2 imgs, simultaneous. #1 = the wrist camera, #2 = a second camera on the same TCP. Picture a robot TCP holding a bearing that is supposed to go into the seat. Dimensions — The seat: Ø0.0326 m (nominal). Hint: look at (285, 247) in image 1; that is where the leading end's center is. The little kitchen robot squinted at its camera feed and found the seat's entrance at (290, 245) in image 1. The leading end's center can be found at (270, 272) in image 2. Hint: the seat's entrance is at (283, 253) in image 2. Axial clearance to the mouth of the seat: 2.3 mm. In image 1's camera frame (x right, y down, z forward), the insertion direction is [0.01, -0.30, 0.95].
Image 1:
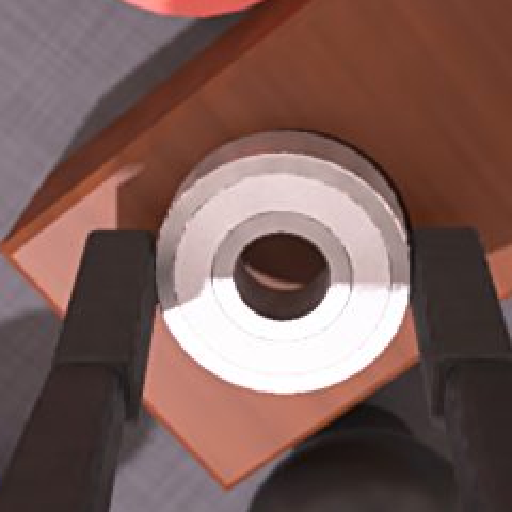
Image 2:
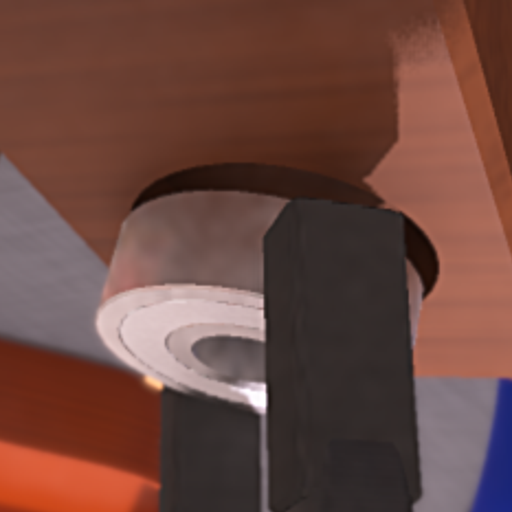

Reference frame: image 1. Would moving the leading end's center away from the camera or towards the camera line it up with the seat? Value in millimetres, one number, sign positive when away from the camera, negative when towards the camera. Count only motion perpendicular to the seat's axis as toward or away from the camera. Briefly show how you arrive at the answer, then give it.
Image 1: leading end at (285, 247), seat at (290, 245)
Image 2: leading end at (270, 272), seat at (283, 253)
Let g be the gap along the axis, d the offset away from image 1's camera, and s the offset to the right in image 1
s ≈ -0.7 mm
In image 1 it looks 0.1 mm out along the axis: 0.38 g + 0.92 d + 0.01 s = 0.1
In image 2 it looks 2.2 mm out along the axis: 0.88 g + 0.11 d - 0.47 s = 2.2
Solving: g = 2.2 mm, d = -0.8 mm
Final answer: 0.8
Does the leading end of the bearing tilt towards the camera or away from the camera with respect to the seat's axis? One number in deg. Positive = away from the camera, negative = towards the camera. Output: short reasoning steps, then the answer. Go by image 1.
If it were straight, the bearing would be seen about 23° from end-on
It's seen about 22° from end-on
Its rear end leans 23 - 22 = 1° towards the camera, so its leading end points away from the camera
Final answer: 1
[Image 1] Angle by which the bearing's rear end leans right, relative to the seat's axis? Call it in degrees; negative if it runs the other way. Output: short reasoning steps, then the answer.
Leading end at (285, 247)
10 mm back along its center line: (281, 277)
If it were straight, that would be at (284, 278)
The difference has a component of 3.1 px left
At about 8.17 px/mm, that's 3.1 / 8.17 = 0.4 mm
Its rear end leans asin(0.4 / 10) = 2° that way, so its leading end points right
Final answer: -2
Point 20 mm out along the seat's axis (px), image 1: (290, 312)
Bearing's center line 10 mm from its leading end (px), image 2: (250, 360)
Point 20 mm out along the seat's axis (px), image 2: (247, 432)
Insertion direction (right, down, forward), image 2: [0.17, -0.89, 0.43]
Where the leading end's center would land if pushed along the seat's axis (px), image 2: (274, 253)
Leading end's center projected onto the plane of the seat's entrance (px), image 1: (285, 240)
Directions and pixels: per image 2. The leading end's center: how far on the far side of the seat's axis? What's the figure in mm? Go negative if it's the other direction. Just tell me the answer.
0.5
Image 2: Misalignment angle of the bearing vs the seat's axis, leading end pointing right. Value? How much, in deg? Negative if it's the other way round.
1
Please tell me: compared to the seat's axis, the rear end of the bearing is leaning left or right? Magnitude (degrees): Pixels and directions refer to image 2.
1 degree left
